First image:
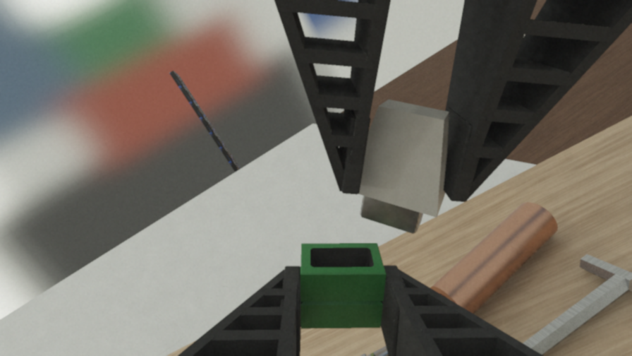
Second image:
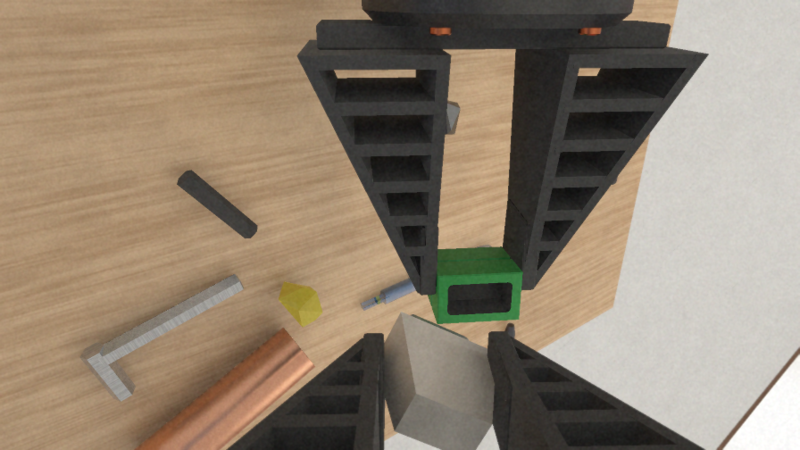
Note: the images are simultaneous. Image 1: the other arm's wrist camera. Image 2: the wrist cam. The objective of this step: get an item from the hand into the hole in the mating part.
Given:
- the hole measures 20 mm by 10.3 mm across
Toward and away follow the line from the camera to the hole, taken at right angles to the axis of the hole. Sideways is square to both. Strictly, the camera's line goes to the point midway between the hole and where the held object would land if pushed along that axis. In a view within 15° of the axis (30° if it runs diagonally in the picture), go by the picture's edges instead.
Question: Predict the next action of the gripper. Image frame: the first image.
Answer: Tilt the item's back end 6° to the left, pivoting on its tip. Roll it 26° anticlockwise, as seen from its back end. Move the item 14.8 mm to the left and 8.9 mm nearer to the camera. Then guide it straight in.
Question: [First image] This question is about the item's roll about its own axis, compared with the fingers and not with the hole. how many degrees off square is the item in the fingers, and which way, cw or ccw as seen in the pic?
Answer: 26° cw
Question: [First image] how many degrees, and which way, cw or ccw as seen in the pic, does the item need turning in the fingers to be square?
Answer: 26° ccw
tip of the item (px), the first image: (390, 219)
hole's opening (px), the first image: (341, 257)
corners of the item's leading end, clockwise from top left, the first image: (368, 206), (419, 222), (414, 234), (360, 216)
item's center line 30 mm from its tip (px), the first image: (409, 132)
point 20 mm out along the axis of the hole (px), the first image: (343, 202)
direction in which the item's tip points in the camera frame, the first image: [-0.11, 0.90, 0.42]
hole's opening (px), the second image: (479, 298)
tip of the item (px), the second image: (433, 337)
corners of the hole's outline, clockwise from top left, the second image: (448, 285), (512, 282), (510, 312), (447, 315)
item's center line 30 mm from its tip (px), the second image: (440, 406)
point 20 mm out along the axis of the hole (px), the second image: (498, 332)
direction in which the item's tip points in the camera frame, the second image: [0.00, -0.31, 0.95]
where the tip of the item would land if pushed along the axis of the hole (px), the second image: (427, 319)
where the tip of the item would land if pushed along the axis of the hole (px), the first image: (387, 245)
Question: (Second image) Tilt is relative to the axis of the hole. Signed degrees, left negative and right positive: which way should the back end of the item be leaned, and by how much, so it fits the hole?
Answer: +5°
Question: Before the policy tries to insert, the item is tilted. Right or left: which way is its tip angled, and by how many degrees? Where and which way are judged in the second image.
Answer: Right, 5 degrees
